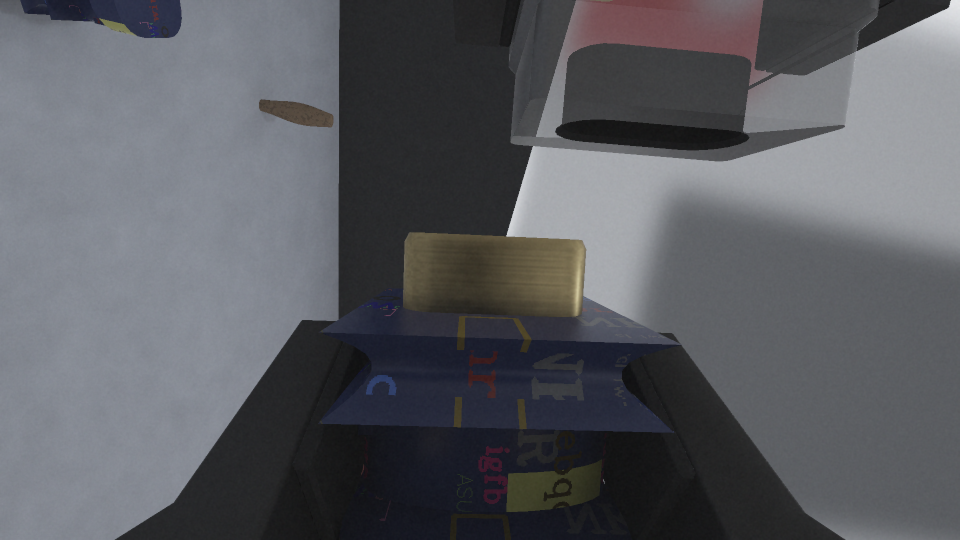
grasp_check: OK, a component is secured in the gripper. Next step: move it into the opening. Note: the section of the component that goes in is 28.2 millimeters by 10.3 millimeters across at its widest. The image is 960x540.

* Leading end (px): (495, 236)
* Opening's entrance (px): (648, 136)
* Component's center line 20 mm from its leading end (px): (489, 361)
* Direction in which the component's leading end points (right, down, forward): [0.04, -1.00, -0.08]
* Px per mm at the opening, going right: 6.4
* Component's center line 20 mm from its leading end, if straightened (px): (486, 360)
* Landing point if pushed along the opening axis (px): (505, 114)
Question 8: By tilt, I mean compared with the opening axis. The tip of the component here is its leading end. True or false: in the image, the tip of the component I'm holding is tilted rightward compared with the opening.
False
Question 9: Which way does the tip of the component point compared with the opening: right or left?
Left
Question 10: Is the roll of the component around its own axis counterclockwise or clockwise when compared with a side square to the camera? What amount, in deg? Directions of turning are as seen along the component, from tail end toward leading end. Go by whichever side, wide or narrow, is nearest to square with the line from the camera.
4.3 degrees clockwise
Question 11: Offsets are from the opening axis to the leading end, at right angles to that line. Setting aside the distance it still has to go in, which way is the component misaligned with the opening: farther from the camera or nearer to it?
Nearer
